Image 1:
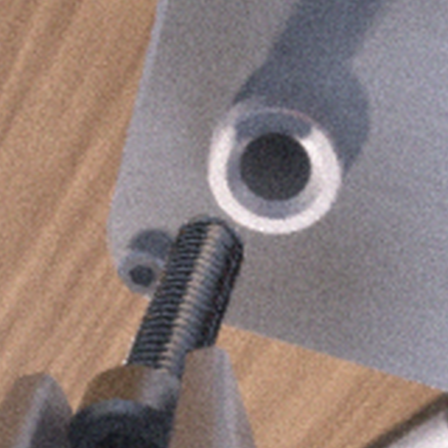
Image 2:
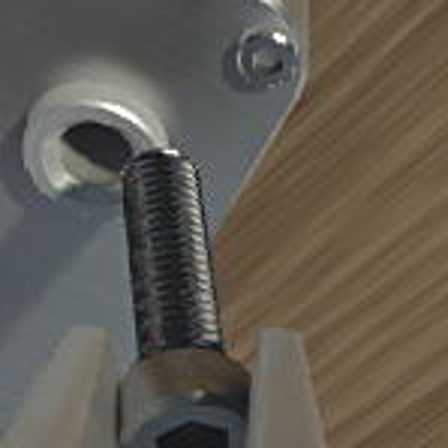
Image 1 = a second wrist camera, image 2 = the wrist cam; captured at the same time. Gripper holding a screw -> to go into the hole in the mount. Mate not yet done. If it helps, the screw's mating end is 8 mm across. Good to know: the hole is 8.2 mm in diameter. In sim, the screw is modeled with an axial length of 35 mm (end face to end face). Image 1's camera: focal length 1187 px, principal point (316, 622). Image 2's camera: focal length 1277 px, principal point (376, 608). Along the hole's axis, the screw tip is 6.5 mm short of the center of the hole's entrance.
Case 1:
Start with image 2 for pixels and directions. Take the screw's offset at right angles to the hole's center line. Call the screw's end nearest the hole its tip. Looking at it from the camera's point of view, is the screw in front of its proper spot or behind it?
front

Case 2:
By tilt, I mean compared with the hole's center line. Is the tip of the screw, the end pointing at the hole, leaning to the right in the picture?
No
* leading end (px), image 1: (210, 245)
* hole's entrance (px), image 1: (274, 174)
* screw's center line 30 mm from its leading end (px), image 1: (143, 425)
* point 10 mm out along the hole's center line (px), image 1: (271, 225)
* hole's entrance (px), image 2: (94, 164)
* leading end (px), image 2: (160, 178)
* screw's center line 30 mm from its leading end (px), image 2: (188, 405)
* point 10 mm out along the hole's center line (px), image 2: (85, 228)
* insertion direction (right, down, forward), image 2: [-0.03, -0.84, 0.54]
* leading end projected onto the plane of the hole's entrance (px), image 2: (164, 136)
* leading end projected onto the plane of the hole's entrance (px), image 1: (214, 212)
